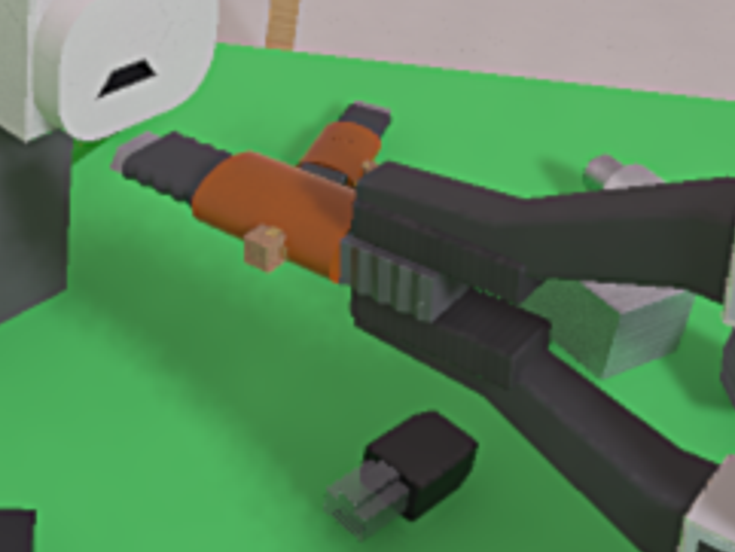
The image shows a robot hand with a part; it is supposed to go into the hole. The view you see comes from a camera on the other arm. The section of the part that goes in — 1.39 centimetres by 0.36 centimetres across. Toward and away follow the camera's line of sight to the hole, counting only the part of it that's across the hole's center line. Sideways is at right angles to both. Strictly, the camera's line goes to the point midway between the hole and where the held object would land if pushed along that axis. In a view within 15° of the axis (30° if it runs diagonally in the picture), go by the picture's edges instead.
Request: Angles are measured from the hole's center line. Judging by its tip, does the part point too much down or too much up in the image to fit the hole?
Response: down
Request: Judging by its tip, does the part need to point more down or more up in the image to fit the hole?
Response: up
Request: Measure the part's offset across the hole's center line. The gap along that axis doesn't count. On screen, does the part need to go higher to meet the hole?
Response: Yes
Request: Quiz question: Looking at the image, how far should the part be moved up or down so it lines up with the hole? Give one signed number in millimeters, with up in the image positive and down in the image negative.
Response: +11.9 mm
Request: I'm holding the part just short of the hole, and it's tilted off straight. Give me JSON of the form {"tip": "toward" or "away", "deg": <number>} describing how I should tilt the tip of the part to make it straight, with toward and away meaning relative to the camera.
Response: {"tip": "toward", "deg": 3}
